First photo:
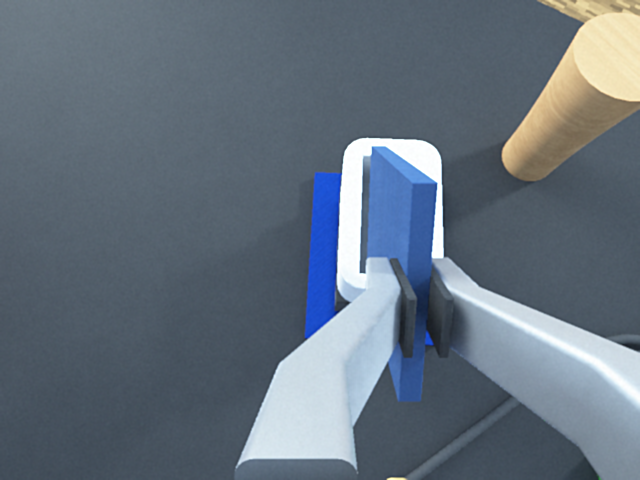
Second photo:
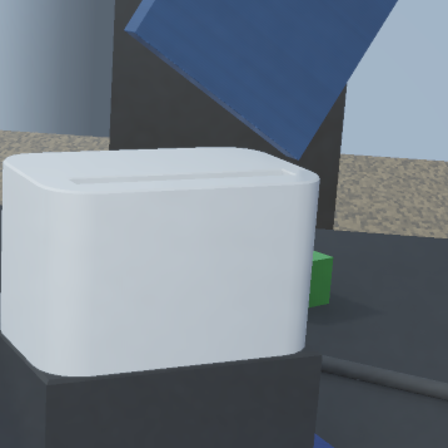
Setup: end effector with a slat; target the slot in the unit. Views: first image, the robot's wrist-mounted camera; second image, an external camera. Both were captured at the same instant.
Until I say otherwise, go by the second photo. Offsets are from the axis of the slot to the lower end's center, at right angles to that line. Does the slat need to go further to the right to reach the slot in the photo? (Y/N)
N

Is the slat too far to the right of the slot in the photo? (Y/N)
Y

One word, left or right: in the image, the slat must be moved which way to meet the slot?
left

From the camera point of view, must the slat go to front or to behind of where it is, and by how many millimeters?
To front, 5.2 mm

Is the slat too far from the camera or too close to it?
Too far from the camera, by 5.2 mm.

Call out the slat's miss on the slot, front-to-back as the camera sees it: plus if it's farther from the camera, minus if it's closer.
+5.2 mm

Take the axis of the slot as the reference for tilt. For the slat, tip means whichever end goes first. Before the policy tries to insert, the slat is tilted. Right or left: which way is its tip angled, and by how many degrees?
Left, 28 degrees

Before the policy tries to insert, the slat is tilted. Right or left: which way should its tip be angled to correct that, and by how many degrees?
Right, 28 degrees

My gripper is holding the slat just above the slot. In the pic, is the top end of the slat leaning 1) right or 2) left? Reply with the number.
1

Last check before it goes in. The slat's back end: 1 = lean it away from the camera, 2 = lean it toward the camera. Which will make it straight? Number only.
2

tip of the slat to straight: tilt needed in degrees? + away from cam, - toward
+19°
